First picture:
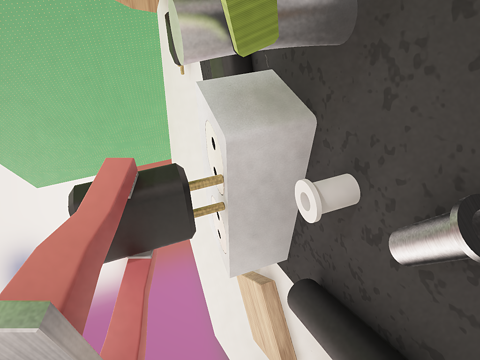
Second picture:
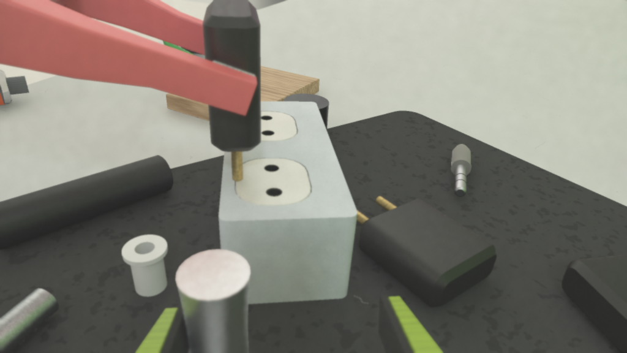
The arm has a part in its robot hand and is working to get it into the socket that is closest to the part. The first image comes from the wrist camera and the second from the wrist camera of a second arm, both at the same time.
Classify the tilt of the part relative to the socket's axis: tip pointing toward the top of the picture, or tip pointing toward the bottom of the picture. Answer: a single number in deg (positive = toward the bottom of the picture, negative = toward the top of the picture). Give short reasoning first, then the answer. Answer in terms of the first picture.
Tip at (223, 192)
30 mm back along its center line: (161, 208)
If it were straight, that would be at (161, 208)
The difference has a component of 0.0 px toward the bottom of the picture
At about 2.16 px/mm, that's 0.0 / 2.16 = 0.0 mm
Its back end leans asin(0.0 / 30) = 0° that way
Answer: 0

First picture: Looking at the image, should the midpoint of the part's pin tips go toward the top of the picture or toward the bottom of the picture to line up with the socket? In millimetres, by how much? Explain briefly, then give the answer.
Tip at (223, 192), socket at (214, 158)
Gap along the axis ≈ 0.1 mm
Pushed straight in, it lands at (223, 192)
Its miss has a component of 35.0 px toward the bottom of the picture
Scale that way ≈ 2.04 px/mm
Offset = 35.0 / 2.04 = 17.2 mm
Answer: up, 17.2 mm

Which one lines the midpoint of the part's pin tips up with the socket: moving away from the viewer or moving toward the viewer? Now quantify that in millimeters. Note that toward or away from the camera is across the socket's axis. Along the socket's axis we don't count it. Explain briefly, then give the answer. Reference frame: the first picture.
The first picture: tip at (223, 192), socket at (214, 158)
The second picture: tip at (237, 167), socket at (272, 179)
Let g be the gap along the axis, d the offset away from the first picture's camera, and s the offset downward in the first picture
s ≈ 17.2 mm
In the first picture it looks -0.6 mm out along the axis: 0.98 g + 0.18 d - 0.01 s = -0.6
In the second picture it looks -14.9 mm across the axis (right is positive): 0.66 d - 0.75 s = -14.9
Solving: g = 0.1 mm, d = -3.0 mm
Answer: away, 3.0 mm

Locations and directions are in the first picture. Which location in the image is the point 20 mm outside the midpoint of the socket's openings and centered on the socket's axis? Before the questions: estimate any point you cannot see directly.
(174, 167)

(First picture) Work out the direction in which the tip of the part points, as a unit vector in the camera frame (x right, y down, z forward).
[0.94, -0.23, 0.24]

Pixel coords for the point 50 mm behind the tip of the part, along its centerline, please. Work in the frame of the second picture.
(232, 48)

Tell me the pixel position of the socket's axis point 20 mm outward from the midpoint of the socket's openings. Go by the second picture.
(273, 134)

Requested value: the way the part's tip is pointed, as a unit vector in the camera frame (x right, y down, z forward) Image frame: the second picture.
[-0.05, 0.86, 0.50]

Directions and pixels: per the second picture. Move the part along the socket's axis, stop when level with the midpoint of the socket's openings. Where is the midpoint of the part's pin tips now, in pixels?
(237, 168)

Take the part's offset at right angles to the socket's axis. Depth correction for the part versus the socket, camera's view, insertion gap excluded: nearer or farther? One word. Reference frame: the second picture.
nearer

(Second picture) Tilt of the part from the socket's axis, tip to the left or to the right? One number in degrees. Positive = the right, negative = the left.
0
